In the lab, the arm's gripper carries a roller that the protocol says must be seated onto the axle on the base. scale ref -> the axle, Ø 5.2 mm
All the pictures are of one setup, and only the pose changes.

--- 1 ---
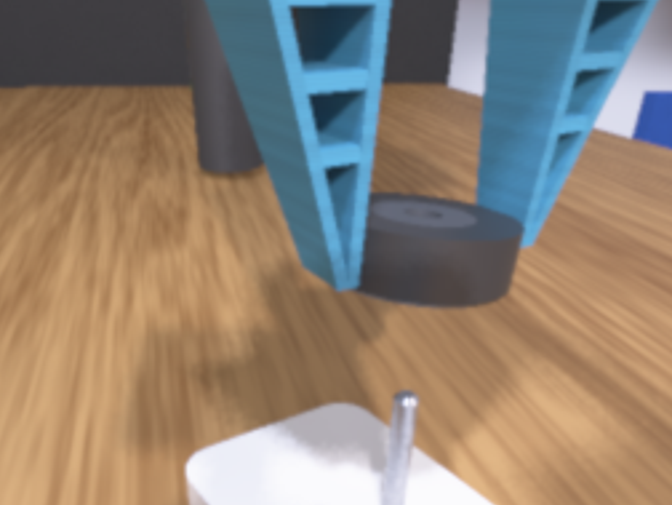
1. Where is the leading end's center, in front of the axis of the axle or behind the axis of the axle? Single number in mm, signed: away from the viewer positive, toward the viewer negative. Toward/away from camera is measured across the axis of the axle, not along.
1.3

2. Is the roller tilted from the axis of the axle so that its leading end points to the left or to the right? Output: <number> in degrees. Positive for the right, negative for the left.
-3

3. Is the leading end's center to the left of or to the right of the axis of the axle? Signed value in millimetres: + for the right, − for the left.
-1.7

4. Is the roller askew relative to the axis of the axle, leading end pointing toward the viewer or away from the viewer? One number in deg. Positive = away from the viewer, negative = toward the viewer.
-4
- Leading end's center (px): (412,275)
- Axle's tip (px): (407,394)

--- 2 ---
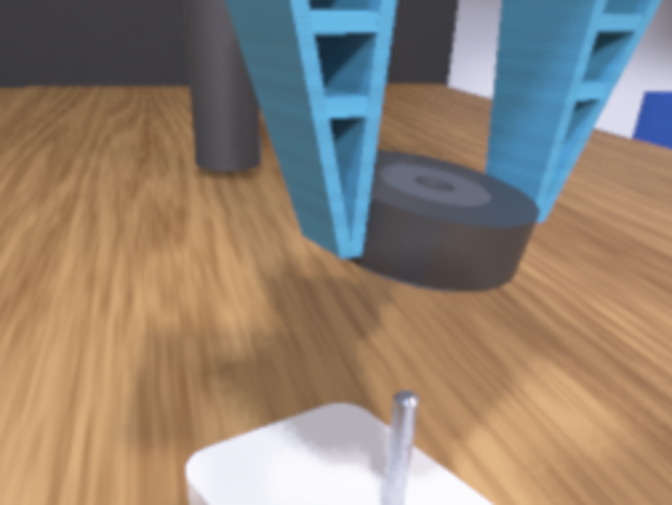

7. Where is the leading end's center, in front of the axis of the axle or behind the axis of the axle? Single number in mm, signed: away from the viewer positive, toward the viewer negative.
-1.5

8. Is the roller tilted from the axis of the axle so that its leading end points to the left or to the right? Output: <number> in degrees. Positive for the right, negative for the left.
-9

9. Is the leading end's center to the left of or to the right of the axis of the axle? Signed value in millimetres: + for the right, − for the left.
-1.6

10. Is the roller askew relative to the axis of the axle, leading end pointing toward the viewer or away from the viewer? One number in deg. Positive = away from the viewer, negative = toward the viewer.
2
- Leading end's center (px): (415,247)
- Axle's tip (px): (407,394)

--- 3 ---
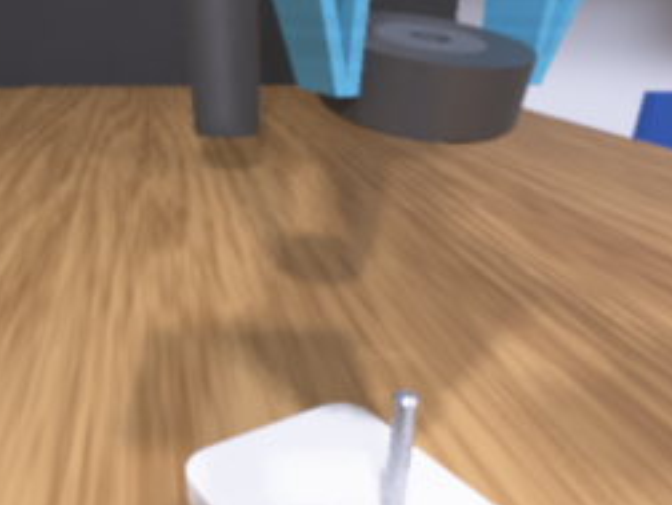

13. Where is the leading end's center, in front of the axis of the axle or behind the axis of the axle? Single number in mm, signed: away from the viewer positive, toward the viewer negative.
10.5

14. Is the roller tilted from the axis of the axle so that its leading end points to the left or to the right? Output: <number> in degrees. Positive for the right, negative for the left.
-7

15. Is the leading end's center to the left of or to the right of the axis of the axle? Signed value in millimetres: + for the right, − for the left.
-4.5

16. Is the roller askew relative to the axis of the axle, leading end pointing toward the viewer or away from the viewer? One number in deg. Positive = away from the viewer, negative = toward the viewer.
8
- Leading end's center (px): (414,108)
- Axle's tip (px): (407,394)

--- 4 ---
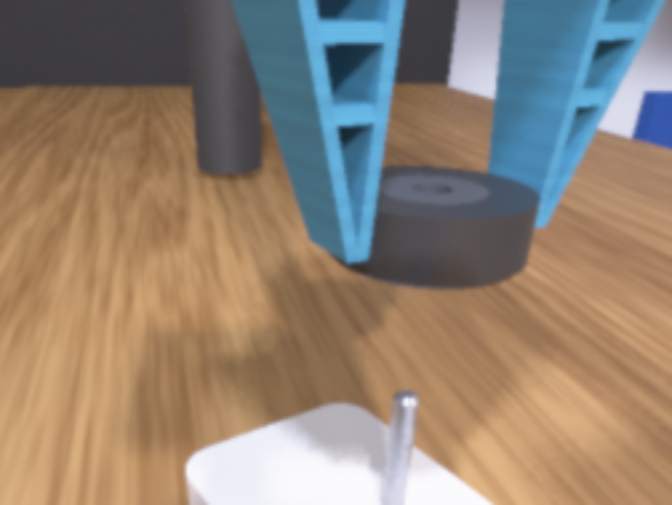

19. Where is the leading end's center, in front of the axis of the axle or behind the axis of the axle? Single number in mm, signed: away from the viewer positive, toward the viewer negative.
0.0

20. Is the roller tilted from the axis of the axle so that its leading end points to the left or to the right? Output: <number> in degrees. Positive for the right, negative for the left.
0

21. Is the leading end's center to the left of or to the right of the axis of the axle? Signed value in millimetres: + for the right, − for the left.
0.0

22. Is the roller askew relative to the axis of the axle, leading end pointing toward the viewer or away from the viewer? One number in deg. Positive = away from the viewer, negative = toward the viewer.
0
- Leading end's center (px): (424,253)
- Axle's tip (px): (407,394)

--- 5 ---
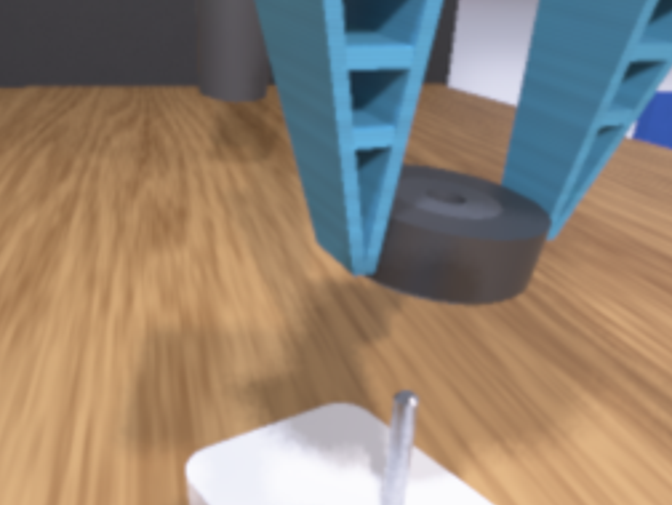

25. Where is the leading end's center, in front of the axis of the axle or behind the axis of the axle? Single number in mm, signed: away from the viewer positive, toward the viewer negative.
-1.0

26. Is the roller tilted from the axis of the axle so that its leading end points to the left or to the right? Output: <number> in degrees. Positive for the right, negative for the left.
-8

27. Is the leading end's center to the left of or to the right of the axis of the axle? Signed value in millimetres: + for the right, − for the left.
0.9

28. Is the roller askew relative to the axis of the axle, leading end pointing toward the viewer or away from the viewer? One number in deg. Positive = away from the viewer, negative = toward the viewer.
2
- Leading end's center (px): (428,259)
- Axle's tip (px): (407,394)

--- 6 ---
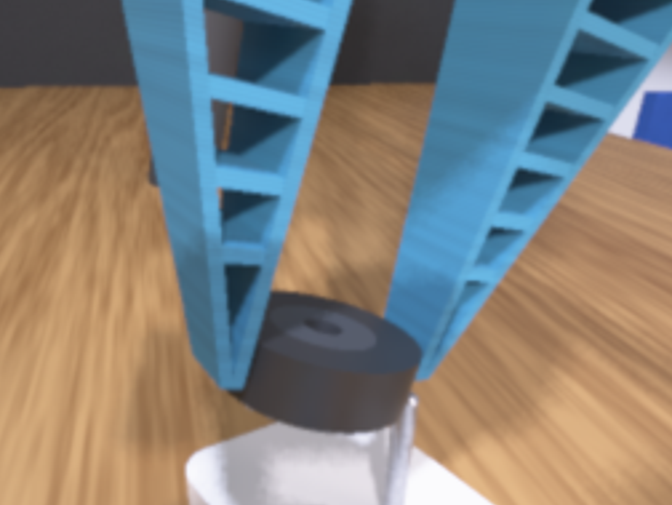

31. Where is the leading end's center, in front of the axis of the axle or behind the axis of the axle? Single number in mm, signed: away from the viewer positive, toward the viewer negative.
-14.2

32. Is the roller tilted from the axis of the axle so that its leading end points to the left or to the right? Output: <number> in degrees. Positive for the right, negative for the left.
-11

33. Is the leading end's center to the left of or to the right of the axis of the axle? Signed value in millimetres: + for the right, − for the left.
-18.7

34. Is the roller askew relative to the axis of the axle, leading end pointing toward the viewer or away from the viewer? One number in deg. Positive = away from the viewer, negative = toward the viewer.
-8
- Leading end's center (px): (308,384)
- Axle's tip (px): (407,394)

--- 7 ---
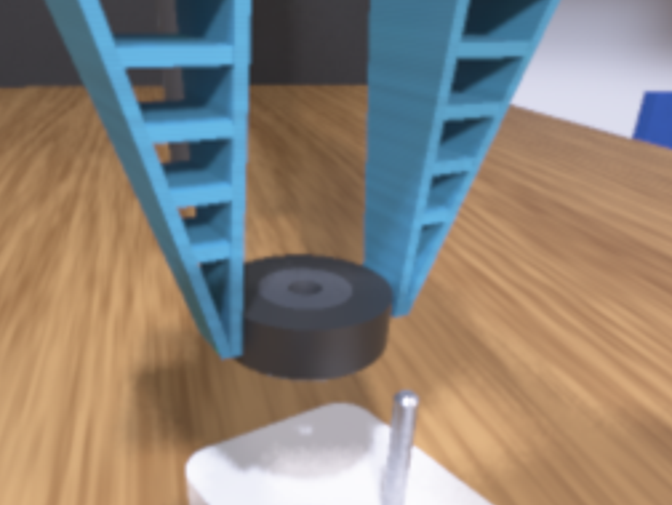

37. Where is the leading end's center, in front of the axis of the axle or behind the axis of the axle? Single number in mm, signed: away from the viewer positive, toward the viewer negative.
7.1

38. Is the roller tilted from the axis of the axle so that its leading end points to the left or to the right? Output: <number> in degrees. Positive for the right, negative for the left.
-1

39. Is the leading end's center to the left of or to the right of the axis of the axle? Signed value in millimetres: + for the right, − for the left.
-22.0

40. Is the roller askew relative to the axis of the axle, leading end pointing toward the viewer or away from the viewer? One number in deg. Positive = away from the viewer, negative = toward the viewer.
2
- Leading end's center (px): (303,337)
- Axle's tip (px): (407,394)

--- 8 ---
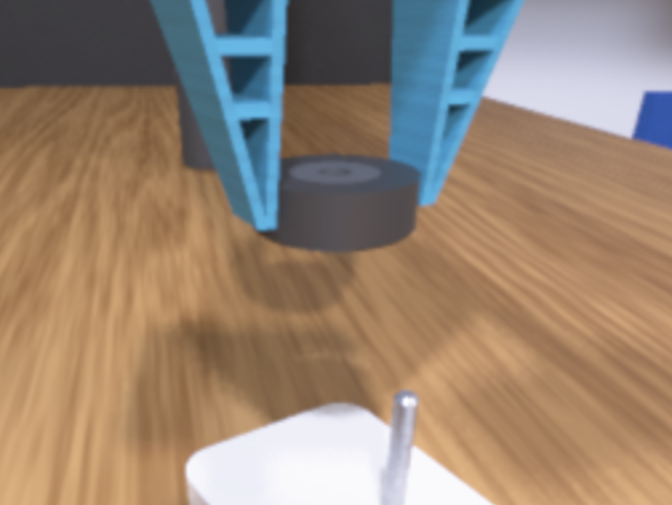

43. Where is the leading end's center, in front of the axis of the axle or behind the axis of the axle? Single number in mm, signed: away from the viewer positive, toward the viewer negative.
23.0

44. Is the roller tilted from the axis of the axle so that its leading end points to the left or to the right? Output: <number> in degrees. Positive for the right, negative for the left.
1

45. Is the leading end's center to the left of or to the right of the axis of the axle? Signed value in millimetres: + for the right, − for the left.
-17.9
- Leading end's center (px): (333,225)
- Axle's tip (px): (407,394)
